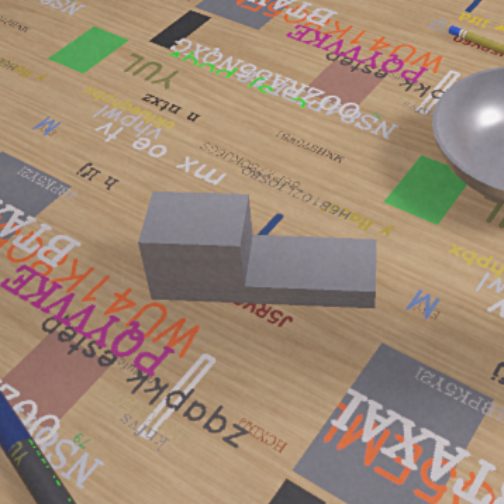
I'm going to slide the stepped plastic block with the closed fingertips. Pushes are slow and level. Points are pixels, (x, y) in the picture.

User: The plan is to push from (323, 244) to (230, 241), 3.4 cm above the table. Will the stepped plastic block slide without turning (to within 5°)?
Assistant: Yes.
